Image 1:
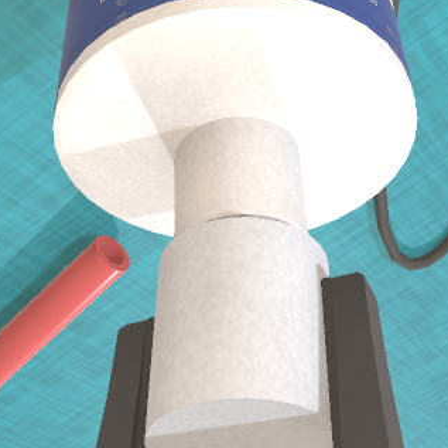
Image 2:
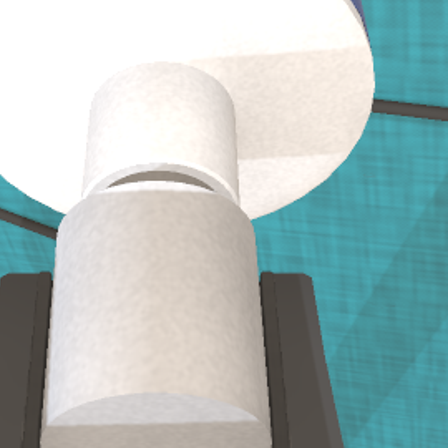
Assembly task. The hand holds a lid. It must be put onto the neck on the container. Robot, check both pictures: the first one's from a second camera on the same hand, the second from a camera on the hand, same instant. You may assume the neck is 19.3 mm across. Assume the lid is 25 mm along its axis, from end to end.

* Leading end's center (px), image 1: [243, 267]
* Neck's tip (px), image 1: [242, 251]
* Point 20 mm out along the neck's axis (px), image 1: [249, 387]
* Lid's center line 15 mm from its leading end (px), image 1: [243, 367]
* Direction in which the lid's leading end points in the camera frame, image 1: [0.00, -0.71, 0.71]
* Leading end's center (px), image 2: [156, 239]
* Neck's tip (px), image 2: [159, 214]
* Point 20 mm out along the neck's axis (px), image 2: [156, 362]
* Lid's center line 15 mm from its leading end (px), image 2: [156, 356]
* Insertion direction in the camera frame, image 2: [0.02, -0.66, 0.76]
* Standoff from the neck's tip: 3.1 mm
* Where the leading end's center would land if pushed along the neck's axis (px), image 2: [156, 219]
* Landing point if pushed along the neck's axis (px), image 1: [242, 248]
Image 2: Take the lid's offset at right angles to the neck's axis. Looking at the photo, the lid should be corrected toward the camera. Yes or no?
Yes
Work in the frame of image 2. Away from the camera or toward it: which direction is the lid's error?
Away from the camera.
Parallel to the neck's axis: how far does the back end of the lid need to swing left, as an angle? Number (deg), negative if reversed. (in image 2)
1.3
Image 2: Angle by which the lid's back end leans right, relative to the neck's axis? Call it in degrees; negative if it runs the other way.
1.3
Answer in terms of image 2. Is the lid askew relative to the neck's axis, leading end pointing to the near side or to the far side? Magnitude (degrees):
Near side, 4.0°
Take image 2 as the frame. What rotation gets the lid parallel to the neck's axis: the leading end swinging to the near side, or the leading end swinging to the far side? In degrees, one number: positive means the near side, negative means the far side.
-4.0
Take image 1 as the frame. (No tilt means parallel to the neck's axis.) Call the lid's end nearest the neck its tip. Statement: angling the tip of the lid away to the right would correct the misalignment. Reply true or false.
false
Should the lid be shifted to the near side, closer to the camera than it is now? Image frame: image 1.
No
